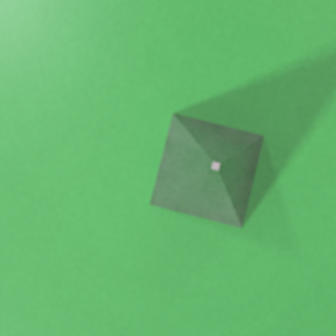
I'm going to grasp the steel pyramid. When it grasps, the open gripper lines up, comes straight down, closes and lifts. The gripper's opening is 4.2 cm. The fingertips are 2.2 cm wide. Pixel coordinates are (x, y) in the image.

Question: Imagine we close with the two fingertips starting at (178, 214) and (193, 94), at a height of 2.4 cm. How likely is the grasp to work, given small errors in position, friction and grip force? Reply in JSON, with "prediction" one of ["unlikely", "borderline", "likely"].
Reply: {"prediction": "likely"}
